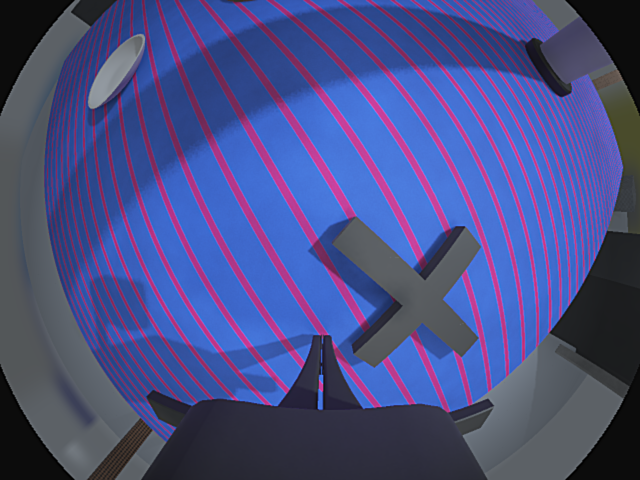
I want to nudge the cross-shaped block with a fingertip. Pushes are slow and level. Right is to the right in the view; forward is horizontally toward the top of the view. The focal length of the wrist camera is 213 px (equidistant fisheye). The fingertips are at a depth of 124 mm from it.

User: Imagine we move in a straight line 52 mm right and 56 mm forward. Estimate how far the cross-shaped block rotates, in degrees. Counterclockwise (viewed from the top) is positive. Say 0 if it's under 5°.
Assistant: -27
